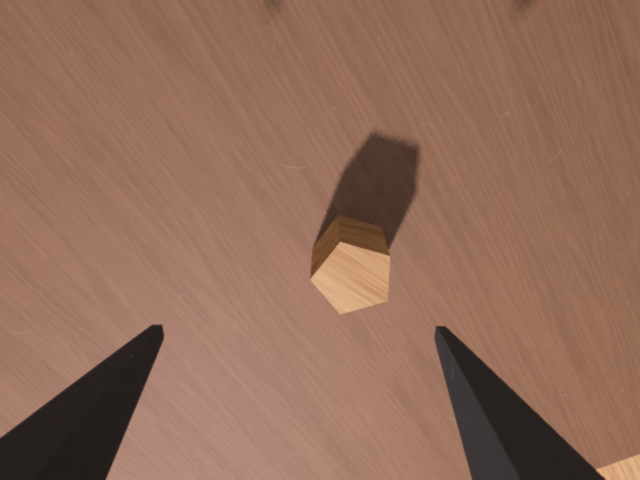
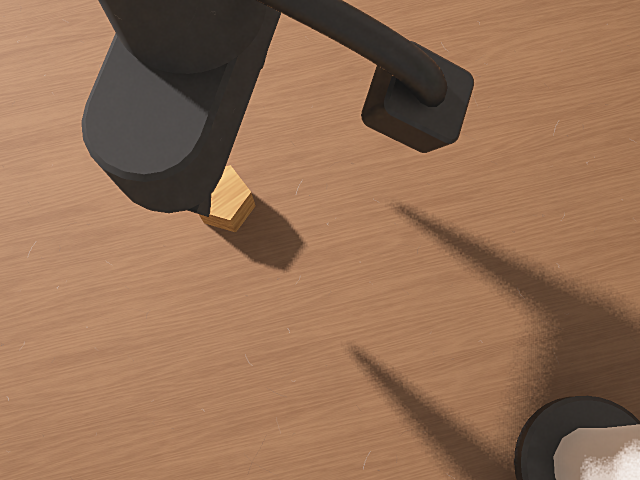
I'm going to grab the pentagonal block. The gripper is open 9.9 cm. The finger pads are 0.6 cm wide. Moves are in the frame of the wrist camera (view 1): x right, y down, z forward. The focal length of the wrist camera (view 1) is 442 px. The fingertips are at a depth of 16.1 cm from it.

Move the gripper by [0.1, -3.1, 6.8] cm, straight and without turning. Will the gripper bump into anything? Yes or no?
No

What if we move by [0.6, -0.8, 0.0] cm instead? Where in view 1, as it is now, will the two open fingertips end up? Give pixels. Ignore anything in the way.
[179, 306] and [451, 308]

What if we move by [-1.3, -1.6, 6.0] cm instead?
[180, 274] and [378, 275]
